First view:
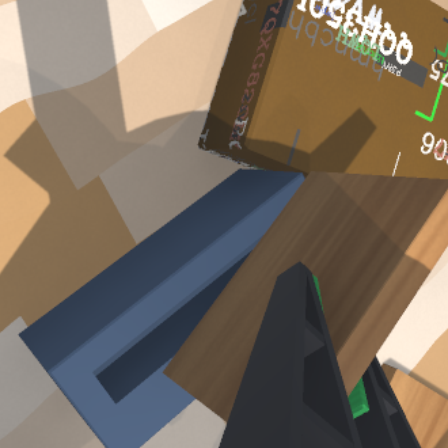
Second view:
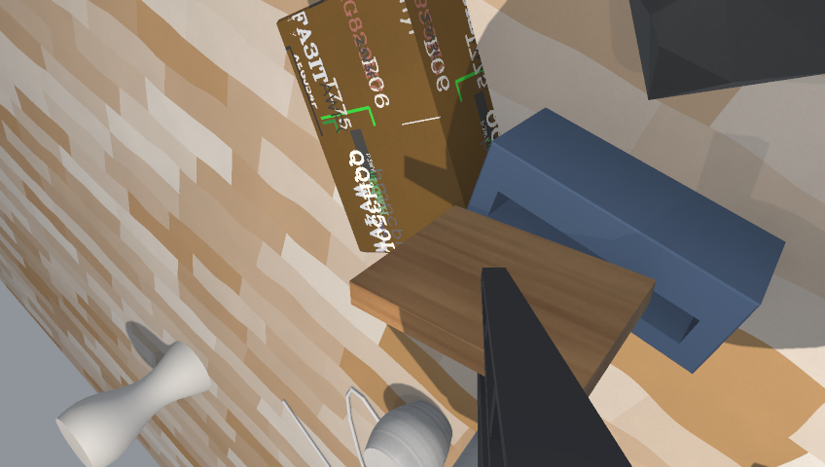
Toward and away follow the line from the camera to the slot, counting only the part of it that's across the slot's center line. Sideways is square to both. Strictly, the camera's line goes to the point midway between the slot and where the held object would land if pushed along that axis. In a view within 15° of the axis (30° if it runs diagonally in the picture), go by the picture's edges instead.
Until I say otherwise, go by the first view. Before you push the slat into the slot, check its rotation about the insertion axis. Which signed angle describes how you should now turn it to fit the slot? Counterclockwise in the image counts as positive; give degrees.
-16°
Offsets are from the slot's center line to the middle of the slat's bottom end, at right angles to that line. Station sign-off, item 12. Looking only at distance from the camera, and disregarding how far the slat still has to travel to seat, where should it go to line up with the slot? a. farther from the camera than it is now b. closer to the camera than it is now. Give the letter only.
b
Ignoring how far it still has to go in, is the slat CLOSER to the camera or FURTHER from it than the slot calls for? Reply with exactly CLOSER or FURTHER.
FURTHER
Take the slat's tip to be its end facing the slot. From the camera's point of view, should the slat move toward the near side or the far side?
Toward the near side.
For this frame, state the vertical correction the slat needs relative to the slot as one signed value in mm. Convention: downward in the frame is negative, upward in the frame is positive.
-8 mm
